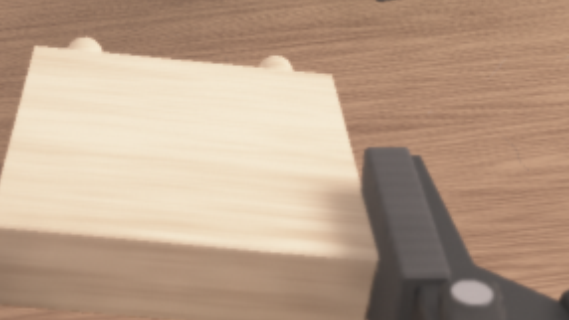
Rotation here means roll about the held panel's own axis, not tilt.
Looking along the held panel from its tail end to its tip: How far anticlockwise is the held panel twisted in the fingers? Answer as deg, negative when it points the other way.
-6
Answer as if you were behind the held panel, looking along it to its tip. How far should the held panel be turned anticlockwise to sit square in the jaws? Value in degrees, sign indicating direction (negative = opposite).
6
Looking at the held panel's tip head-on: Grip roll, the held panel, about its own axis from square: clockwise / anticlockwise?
anticlockwise
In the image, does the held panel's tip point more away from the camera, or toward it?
away
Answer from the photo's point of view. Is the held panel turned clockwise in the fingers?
yes
